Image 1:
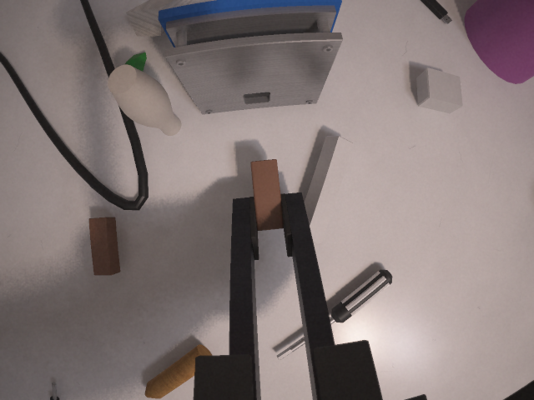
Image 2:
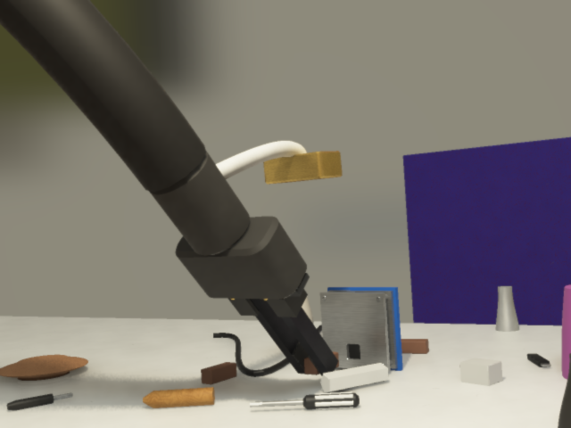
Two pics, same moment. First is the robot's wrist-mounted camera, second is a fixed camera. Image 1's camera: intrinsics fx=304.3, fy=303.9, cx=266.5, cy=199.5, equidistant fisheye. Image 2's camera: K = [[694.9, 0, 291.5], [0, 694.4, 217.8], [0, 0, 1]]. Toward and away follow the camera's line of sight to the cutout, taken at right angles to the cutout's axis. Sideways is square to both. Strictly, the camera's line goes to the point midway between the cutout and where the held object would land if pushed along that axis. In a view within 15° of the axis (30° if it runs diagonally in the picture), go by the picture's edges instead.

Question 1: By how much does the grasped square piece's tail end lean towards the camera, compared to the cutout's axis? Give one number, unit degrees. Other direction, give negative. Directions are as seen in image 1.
0

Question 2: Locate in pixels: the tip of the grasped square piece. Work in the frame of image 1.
[263, 162]

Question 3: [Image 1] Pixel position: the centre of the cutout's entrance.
[256, 98]

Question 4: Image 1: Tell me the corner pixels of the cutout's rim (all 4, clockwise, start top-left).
[242, 94], [270, 92], [270, 102], [244, 104]

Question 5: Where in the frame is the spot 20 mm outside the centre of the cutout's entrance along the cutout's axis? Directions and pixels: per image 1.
[260, 131]

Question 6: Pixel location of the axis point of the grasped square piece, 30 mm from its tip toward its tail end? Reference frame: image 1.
[269, 217]

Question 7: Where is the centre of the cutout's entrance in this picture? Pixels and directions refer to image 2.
[353, 351]

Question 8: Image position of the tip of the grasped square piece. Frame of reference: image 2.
[332, 359]

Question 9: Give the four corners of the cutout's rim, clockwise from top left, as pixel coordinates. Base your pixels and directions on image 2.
[346, 343], [359, 344], [360, 360], [347, 359]

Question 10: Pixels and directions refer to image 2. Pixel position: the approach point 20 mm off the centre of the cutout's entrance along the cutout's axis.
[342, 355]

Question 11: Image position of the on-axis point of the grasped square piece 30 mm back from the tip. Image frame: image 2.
[314, 365]

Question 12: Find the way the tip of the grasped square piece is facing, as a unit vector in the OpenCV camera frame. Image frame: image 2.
[0.59, -0.03, 0.81]

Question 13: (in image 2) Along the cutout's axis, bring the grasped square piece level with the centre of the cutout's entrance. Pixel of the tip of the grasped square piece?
[353, 351]

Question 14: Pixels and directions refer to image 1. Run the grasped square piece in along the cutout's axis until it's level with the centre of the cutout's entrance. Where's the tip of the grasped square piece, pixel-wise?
[257, 98]
